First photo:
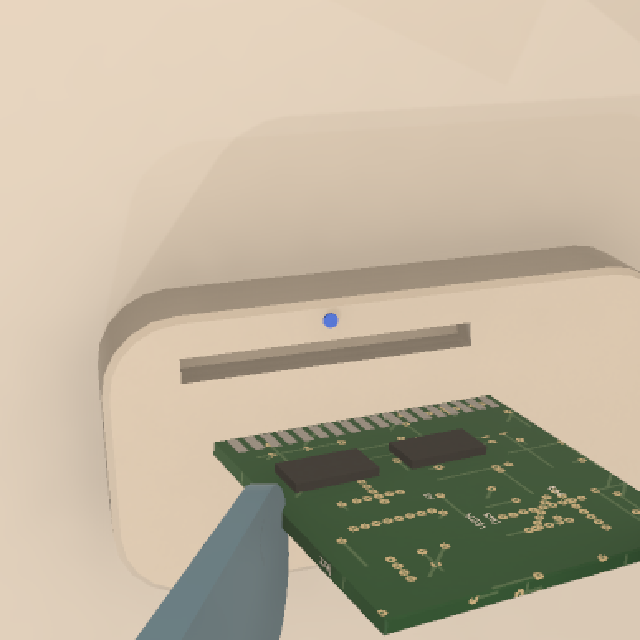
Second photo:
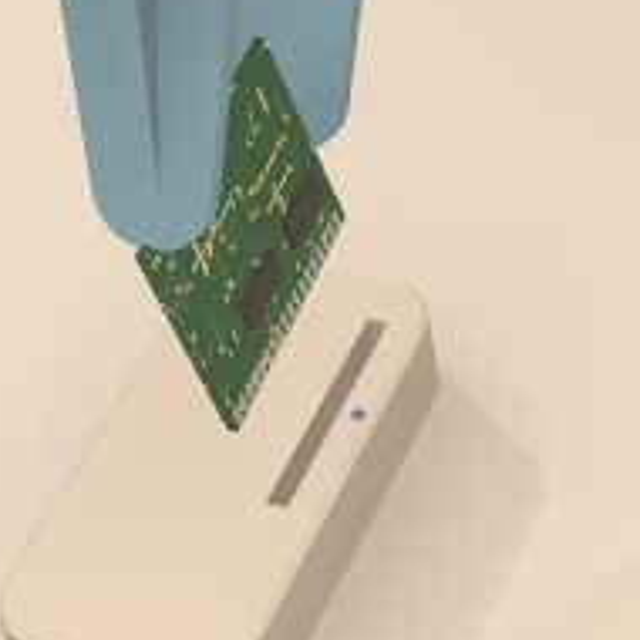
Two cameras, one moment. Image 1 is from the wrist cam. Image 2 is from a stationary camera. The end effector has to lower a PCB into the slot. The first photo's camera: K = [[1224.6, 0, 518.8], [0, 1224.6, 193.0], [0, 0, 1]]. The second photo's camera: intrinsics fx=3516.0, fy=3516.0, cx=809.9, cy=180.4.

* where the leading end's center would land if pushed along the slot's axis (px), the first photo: (332, 379)
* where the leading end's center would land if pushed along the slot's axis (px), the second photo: (304, 405)
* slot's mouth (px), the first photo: (331, 352)
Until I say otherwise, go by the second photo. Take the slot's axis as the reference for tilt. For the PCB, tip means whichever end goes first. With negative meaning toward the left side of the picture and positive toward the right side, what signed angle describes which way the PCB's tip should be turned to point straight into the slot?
-10°
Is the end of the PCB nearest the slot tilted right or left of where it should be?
right
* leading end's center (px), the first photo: (360, 422)
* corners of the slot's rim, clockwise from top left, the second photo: (368, 318), (389, 322), (287, 507), (265, 503)
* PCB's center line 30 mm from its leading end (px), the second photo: (224, 193)
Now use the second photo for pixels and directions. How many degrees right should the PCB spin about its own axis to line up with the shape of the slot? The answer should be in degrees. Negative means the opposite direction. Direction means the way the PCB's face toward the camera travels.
5
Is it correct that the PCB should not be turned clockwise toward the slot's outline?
Yes
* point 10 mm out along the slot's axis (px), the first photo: (348, 376)
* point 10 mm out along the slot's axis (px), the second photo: (319, 358)
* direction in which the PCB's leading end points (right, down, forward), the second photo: [0.17, 0.60, 0.78]
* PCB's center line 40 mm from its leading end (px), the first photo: (552, 575)
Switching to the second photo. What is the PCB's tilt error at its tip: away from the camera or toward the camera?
The tip is off by 10° away from the camera.
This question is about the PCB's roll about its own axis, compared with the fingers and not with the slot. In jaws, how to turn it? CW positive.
-6°
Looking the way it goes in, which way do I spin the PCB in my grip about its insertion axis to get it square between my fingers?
Counterclockwise
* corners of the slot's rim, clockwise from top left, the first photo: (179, 359), (470, 322), (471, 345), (181, 384)
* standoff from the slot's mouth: 16.1 mm
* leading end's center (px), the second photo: (288, 322)
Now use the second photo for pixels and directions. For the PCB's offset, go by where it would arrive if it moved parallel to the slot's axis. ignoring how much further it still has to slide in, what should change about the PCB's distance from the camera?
make it closer
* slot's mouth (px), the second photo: (328, 410)
